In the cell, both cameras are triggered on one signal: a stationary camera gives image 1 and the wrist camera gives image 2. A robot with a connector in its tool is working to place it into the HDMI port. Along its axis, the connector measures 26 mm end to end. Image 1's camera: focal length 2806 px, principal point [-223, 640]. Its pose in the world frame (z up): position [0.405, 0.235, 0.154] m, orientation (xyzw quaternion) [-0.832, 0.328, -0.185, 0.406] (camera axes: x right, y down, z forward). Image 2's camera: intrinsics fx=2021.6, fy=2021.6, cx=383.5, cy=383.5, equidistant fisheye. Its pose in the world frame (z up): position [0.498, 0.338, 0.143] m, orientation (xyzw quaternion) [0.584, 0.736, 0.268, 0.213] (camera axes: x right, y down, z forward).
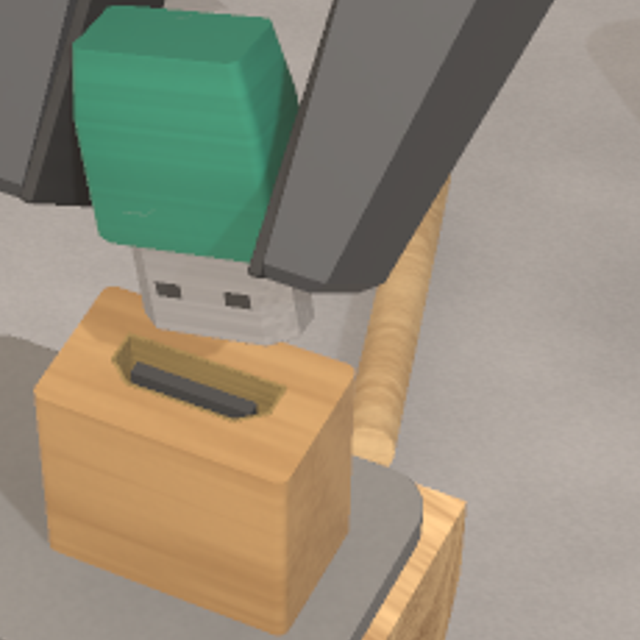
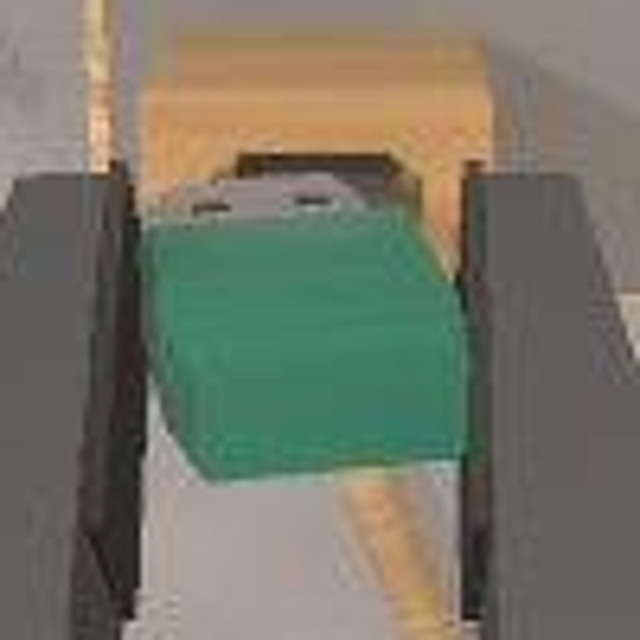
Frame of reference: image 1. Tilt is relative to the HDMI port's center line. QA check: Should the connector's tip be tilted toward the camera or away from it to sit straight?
The tip should be tilted 13° away from the camera.
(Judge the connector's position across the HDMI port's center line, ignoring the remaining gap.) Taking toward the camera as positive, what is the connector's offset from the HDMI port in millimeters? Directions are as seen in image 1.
2.9 mm
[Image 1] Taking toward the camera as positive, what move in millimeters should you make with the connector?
-2.9 mm
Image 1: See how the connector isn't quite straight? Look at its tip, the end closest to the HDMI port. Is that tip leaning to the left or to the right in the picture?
Right
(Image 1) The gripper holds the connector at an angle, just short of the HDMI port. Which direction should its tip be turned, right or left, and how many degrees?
Left, 7 degrees
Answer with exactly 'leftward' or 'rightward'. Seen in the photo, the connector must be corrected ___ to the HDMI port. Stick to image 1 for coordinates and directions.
leftward
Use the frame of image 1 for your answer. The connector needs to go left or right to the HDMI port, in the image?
Left
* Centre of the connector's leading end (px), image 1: [223, 323]
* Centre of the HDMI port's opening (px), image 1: [193, 381]
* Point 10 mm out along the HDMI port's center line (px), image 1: [190, 299]
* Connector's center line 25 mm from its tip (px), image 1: [173, 50]
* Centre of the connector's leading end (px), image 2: [250, 210]
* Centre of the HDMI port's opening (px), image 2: [315, 188]
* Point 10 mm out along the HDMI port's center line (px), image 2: [310, 230]
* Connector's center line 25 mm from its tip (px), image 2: [328, 402]
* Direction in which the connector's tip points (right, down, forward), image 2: [-0.22, -0.47, 0.86]
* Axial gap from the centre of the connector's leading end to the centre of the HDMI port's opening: 0.0102 m
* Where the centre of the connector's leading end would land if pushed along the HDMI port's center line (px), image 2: [260, 168]
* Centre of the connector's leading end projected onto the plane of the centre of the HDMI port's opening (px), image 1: [225, 406]
